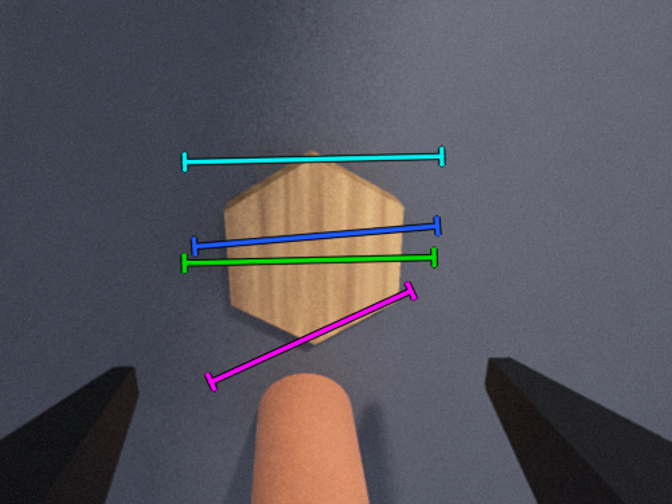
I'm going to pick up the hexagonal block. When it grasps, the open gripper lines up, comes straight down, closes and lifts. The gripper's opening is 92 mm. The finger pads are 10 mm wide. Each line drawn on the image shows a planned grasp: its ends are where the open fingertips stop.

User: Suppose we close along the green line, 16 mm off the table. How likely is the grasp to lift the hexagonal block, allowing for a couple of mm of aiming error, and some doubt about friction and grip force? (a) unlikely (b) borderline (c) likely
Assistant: a
